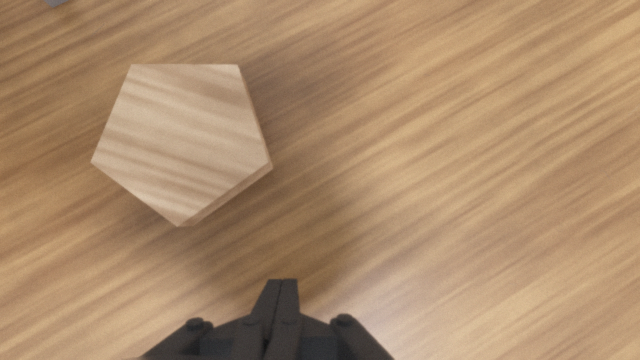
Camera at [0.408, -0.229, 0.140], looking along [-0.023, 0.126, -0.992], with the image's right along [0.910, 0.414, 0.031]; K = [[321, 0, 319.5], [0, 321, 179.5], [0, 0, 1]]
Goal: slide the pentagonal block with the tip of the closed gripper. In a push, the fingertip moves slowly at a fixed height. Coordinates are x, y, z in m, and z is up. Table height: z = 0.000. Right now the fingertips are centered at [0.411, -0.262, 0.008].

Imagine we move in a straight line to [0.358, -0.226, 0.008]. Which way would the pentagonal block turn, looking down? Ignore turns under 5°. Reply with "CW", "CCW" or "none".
none

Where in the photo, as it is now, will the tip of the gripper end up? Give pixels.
[202, 162]

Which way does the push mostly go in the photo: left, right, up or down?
up

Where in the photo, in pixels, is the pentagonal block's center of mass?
[189, 139]

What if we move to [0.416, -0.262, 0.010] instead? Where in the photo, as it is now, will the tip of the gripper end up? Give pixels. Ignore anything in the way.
[293, 305]

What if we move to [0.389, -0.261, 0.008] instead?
[232, 272]

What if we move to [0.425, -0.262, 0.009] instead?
[313, 314]
